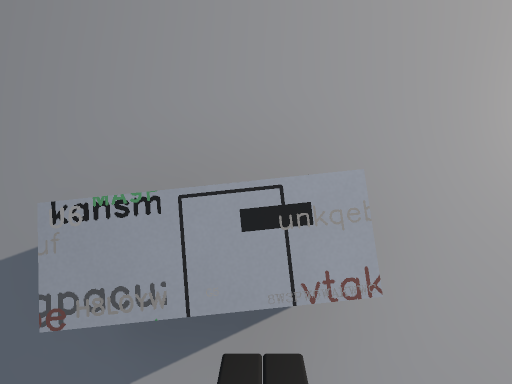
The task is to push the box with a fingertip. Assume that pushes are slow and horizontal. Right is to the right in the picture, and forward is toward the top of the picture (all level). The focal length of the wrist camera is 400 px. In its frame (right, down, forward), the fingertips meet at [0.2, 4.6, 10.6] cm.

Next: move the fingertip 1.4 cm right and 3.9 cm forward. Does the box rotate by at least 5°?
Yes
